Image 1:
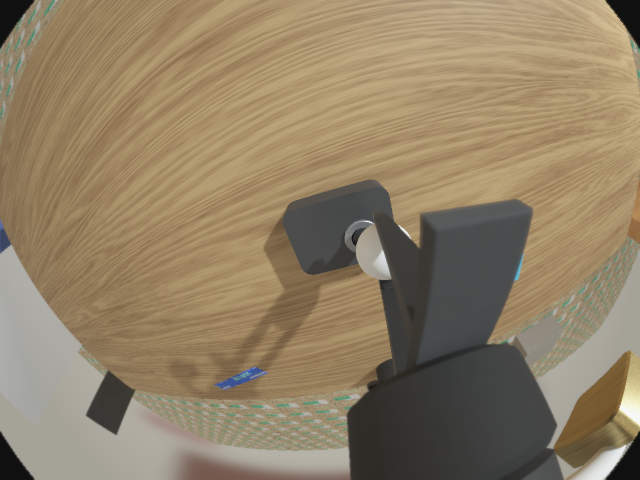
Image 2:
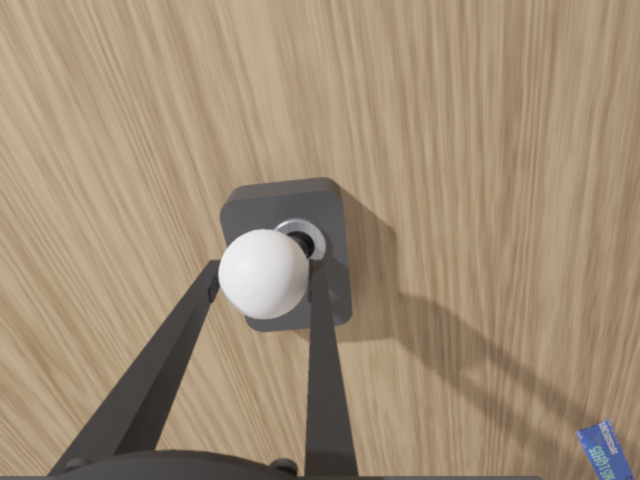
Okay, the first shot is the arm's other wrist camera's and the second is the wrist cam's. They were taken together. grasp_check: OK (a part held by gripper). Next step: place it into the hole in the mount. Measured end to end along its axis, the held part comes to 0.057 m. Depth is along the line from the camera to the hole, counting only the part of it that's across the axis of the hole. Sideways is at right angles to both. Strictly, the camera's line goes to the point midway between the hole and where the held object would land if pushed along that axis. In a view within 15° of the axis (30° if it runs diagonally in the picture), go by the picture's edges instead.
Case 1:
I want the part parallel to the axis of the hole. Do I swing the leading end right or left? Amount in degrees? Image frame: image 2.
Left, 15°
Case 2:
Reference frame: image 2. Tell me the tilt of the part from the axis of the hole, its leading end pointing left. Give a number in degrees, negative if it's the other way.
-15
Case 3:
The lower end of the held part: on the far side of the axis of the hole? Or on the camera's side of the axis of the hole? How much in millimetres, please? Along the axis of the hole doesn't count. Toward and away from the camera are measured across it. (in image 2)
Far side, 0.8 mm
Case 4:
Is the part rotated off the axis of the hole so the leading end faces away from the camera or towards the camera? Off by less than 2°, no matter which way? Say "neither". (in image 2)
Away
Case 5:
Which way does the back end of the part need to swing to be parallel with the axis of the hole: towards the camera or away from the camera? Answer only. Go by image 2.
Away
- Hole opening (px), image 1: (362, 238)
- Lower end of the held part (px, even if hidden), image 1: (362, 238)
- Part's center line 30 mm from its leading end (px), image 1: (378, 247)
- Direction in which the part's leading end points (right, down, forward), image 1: [-0.19, -0.22, 0.96]
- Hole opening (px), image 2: (297, 246)
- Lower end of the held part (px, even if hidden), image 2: (292, 251)
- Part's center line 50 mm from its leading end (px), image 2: (254, 282)
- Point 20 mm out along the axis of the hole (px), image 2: (295, 266)
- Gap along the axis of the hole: 4.3 mm
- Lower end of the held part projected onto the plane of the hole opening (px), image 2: (293, 247)
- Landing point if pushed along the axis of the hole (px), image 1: (361, 235)
